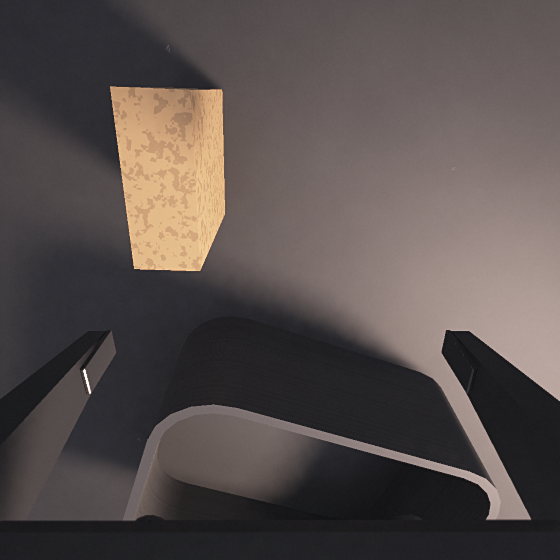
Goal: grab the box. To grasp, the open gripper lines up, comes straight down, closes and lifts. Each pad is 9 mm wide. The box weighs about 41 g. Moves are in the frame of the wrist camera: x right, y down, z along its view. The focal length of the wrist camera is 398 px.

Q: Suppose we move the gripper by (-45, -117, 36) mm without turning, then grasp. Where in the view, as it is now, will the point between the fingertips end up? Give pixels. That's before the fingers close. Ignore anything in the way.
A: (172, 49)

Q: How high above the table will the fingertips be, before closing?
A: 46 mm

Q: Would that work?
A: No
